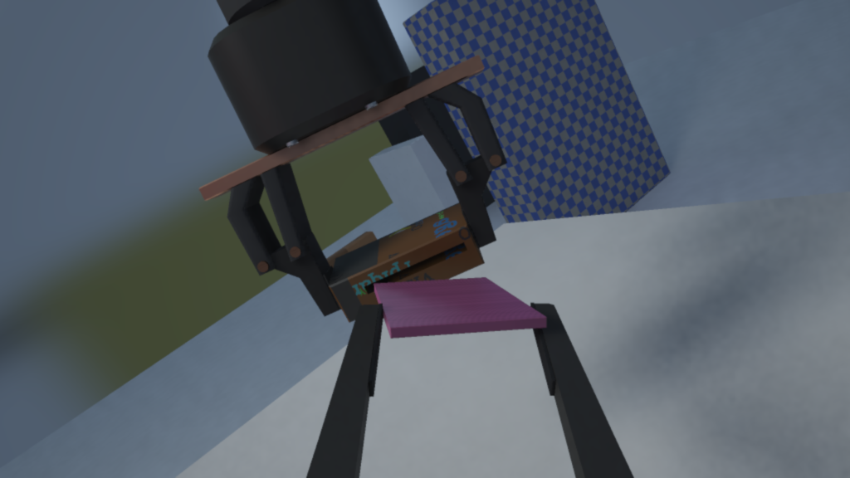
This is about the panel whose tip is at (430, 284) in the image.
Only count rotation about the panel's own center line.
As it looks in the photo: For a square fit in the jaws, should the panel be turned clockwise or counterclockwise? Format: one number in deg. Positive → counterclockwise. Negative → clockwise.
-2
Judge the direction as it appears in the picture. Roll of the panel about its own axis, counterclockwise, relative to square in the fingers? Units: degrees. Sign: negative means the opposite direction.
+2
